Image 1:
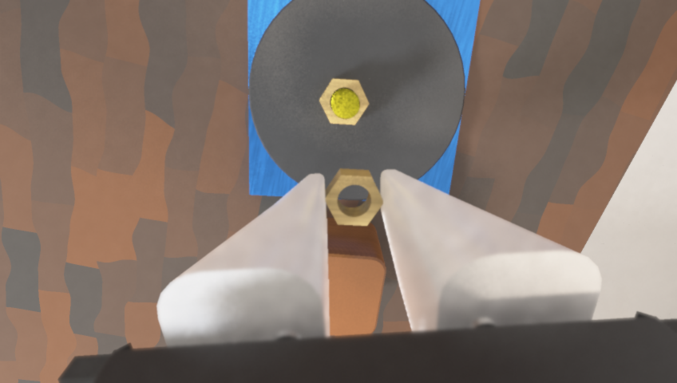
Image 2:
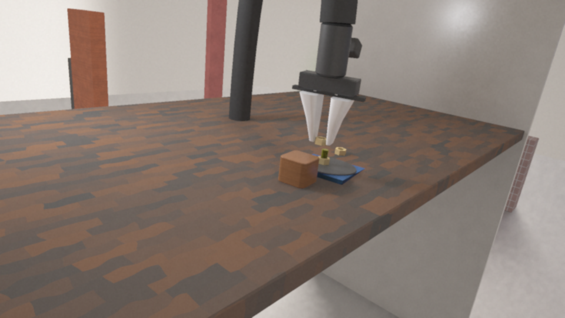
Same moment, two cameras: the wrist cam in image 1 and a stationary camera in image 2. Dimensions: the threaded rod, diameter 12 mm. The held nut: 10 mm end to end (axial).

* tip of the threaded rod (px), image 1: (345, 104)
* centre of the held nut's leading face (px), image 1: (352, 192)
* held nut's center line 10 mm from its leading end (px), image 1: (354, 200)
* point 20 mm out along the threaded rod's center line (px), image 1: (348, 109)
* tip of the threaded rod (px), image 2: (325, 149)
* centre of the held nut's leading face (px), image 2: (320, 144)
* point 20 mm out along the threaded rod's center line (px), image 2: (327, 138)
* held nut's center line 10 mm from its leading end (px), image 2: (321, 138)
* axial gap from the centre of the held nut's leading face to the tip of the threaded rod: 14.4 mm
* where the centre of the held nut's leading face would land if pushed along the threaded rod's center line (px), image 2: (319, 152)
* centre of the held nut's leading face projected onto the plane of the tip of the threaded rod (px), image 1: (350, 182)
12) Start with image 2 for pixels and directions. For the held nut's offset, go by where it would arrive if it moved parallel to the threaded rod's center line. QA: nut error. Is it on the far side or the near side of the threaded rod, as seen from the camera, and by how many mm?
Near side, 31.5 mm
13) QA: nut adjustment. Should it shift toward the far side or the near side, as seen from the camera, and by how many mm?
Far side, 31.5 mm
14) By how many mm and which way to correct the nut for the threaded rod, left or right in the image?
9.1 mm right
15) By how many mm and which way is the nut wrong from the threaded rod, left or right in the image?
9.1 mm left
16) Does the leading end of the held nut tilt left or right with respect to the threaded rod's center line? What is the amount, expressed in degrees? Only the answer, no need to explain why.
0 degrees
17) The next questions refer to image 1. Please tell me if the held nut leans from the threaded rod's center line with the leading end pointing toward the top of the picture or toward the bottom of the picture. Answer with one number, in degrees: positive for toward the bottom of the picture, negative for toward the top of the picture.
0
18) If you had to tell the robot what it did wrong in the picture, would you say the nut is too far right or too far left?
I'd say it's too far right.
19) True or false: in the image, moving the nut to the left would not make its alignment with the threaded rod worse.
True
